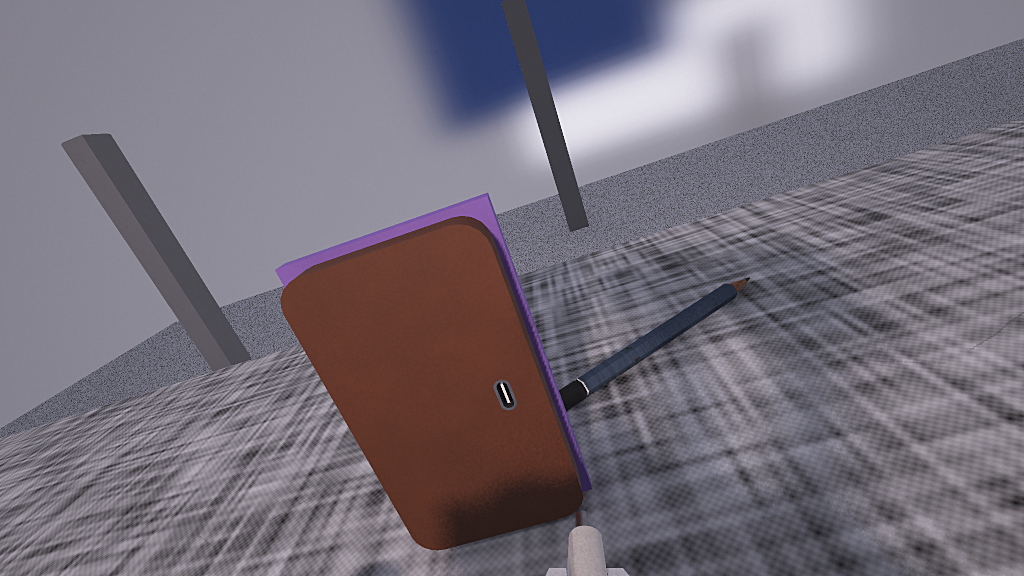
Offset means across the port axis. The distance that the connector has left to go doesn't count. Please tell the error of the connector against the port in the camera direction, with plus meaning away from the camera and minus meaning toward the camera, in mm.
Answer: +9.8 mm
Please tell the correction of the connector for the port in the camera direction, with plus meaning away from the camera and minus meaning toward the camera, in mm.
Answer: -9.8 mm
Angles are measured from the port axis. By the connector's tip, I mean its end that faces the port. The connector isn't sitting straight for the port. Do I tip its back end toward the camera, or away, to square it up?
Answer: Away
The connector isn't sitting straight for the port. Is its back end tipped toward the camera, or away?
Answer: Toward
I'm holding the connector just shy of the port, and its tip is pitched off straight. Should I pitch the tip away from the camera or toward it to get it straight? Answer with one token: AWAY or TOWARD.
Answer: TOWARD
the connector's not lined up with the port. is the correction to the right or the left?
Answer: to the left
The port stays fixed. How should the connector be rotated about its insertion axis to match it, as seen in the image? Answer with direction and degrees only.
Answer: counterclockwise 19 degrees
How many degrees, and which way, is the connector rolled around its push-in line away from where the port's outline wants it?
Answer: 19° clockwise.
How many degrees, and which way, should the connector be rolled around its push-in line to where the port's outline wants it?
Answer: 19° counterclockwise.
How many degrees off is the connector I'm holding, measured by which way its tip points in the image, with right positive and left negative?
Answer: 4°
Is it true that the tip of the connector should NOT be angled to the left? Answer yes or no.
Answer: no
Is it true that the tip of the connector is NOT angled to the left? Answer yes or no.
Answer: yes
